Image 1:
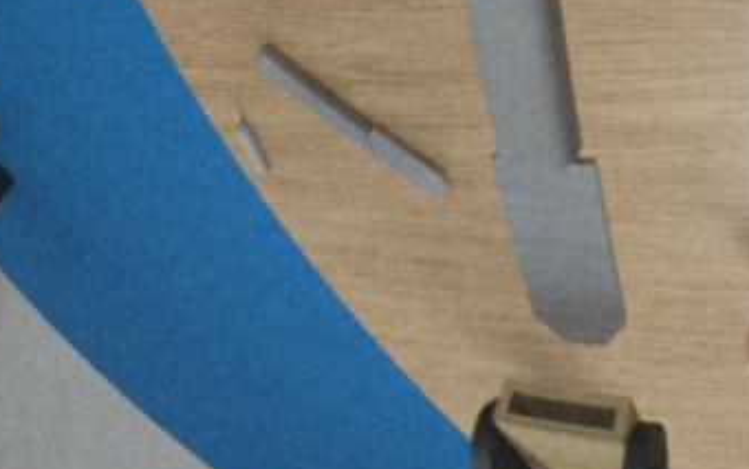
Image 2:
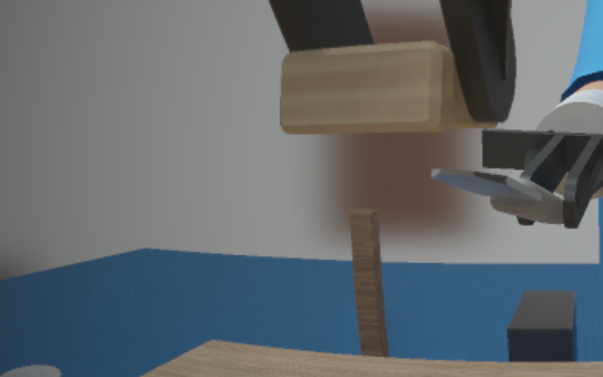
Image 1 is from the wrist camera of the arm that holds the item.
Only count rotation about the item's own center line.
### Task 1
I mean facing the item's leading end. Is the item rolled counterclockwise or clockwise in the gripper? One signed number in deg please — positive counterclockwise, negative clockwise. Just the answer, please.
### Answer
-1

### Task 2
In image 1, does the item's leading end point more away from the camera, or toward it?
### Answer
away

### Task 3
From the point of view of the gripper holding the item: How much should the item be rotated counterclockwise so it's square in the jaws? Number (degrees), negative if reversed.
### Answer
-1
